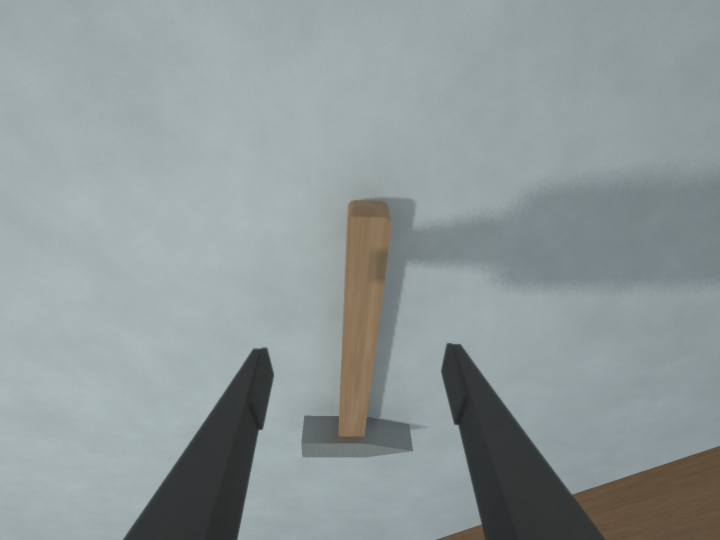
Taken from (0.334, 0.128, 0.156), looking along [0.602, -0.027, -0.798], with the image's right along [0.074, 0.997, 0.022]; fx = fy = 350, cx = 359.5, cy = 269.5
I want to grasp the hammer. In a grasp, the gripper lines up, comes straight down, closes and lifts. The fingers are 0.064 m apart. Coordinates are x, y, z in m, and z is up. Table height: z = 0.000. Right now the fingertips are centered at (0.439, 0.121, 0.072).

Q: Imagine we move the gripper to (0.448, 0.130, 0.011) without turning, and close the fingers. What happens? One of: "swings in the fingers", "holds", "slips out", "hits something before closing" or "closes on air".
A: swings in the fingers
